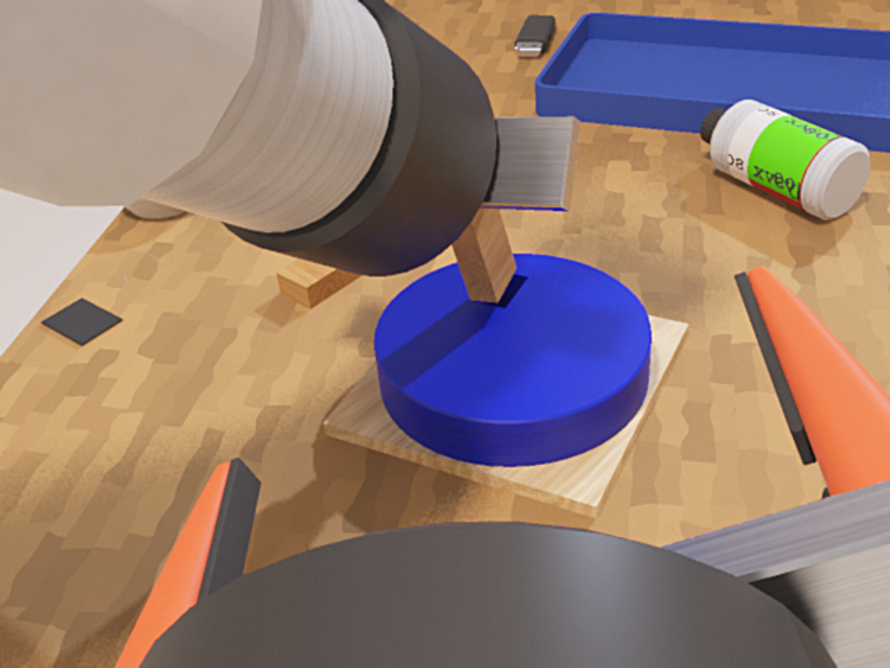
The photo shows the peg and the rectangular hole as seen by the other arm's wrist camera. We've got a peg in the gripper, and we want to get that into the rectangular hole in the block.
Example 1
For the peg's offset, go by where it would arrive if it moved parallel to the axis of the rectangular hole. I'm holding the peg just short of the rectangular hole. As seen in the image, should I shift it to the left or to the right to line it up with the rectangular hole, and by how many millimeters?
To the right, 2 mm

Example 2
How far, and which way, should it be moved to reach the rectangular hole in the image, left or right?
2 mm right

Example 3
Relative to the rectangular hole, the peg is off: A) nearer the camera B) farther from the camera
A

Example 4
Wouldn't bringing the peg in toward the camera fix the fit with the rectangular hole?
No

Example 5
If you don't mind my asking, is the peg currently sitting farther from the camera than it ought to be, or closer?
closer

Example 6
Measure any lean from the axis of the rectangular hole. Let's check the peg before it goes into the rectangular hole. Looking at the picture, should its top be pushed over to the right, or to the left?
Right

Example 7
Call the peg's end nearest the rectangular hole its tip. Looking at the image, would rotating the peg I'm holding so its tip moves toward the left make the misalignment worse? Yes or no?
No

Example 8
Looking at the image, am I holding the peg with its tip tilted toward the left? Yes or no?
No

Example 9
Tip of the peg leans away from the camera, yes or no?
Yes

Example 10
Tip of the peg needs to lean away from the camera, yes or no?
No
